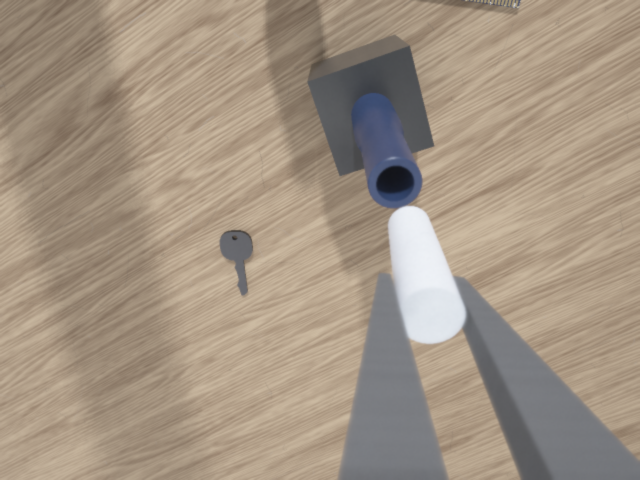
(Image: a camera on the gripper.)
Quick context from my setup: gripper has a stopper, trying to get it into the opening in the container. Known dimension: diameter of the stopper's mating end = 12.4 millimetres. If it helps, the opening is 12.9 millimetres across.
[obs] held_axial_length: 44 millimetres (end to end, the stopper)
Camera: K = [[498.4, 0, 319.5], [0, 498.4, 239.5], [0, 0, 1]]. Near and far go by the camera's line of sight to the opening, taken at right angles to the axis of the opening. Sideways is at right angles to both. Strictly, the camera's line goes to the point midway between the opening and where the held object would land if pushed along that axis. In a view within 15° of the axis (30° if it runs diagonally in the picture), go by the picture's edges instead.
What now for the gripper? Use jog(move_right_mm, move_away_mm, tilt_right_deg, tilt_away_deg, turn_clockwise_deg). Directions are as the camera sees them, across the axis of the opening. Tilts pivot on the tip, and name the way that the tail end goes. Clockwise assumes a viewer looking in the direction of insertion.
jog(0.0, 0.0, 2, 2, 0)
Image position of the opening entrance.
x=395, y=183
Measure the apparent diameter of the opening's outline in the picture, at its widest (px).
39
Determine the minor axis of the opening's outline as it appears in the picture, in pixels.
35
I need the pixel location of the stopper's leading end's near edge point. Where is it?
x=403, y=207
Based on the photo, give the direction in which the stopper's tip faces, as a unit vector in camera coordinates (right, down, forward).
[0.06, -0.43, 0.90]
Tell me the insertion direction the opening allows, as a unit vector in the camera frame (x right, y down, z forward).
[0.02, -0.45, 0.89]
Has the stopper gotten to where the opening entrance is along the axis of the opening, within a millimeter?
No
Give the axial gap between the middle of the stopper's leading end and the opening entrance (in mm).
33
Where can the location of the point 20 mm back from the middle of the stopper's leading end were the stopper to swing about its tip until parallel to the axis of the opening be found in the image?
x=420, y=261
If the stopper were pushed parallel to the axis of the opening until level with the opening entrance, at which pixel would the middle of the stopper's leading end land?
x=395, y=183
